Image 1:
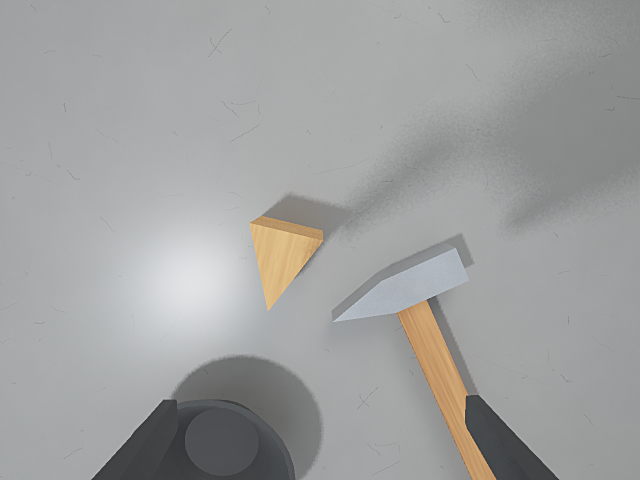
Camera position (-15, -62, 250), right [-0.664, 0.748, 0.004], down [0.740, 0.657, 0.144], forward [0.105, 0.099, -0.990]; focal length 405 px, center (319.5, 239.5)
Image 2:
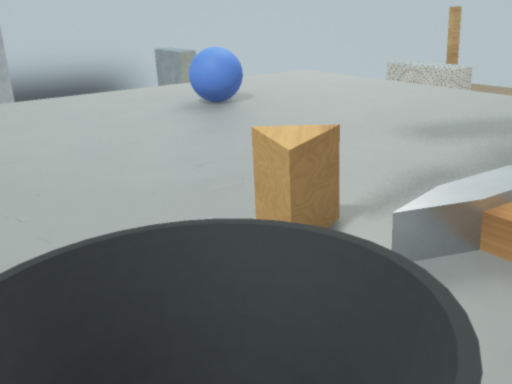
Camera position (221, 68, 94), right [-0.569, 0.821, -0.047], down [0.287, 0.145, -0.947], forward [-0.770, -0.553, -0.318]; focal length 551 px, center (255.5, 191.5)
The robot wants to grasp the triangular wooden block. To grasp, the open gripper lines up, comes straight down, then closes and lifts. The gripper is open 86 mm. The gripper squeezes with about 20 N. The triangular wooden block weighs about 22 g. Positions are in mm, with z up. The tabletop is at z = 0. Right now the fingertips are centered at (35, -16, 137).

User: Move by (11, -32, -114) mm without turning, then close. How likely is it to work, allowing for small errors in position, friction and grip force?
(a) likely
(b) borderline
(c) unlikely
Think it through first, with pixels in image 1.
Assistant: Open fingertips: (189, 278) and (339, 276)
Their height above the table: 23 mm
Way in: clear.
The fingers overlap it by 20 mm from their tips.
Width at the pads: 16 mm
Once gripped, the pads press on it about 25° from head-on.
Weight: about 22 g
Center of mass: (283, 251), 15 mm horizontally from the middle of where it's gripped
The pads can hold that.
Answer: a

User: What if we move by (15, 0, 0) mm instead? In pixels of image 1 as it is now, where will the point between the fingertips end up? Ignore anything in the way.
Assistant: (288, 446)

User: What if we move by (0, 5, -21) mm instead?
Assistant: (331, 385)

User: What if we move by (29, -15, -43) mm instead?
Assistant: (246, 379)

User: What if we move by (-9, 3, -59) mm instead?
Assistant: (337, 325)
